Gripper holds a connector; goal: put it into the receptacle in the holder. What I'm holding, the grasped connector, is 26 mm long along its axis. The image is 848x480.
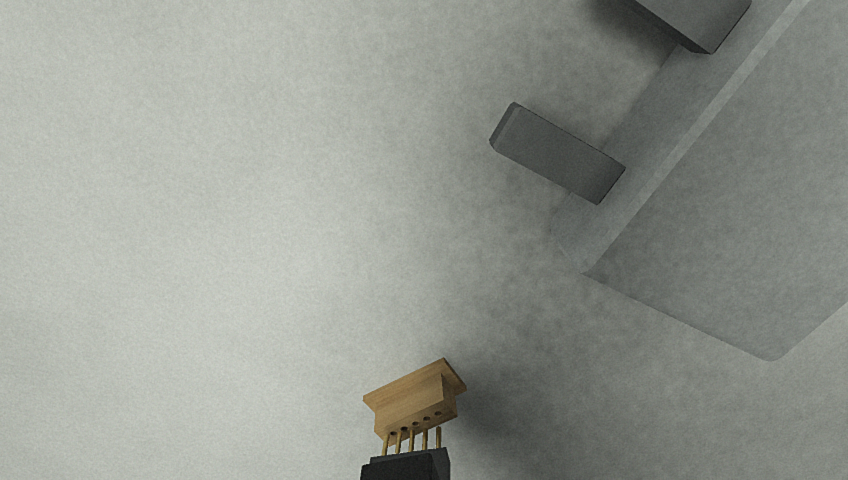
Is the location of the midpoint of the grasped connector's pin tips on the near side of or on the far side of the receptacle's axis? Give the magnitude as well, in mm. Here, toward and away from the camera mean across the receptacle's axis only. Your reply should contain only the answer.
0.4 mm to the far side
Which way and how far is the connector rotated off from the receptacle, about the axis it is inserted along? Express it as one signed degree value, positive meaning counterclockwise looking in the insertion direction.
-18°
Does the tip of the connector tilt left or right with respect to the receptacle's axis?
right
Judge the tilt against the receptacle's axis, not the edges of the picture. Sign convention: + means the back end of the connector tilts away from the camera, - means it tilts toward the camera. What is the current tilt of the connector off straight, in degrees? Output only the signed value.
-7
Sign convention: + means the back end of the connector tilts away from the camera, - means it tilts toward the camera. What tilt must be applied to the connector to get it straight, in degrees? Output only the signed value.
+7
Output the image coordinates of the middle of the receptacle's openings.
(415, 424)
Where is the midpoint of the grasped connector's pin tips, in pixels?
(412, 431)
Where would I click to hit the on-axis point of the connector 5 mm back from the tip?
(410, 453)
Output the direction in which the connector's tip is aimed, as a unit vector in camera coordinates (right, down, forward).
[0.04, -0.35, 0.93]
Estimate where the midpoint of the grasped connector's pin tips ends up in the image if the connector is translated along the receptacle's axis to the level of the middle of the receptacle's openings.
(412, 425)
